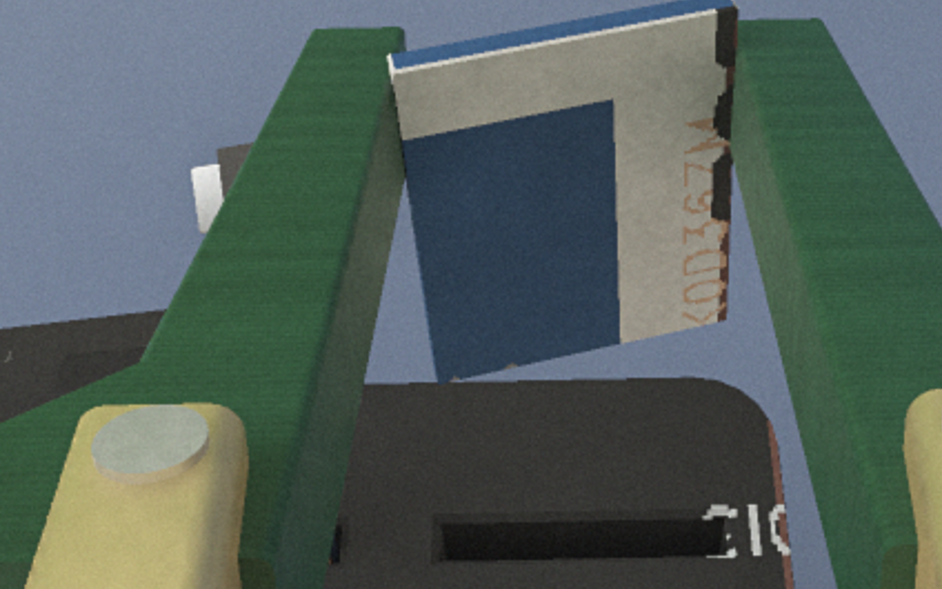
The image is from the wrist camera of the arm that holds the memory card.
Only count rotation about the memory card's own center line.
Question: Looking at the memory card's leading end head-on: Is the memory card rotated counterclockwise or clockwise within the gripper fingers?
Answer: Clockwise

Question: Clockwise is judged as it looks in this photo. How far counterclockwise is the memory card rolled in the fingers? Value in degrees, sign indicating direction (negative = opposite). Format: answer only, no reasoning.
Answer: 13.6

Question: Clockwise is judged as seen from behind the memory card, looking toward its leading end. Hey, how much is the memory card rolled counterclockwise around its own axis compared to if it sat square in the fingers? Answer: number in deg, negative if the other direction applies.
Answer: 13.6

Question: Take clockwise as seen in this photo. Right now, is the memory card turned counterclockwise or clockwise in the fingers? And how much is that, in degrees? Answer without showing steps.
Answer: Counterclockwise, 13.6°
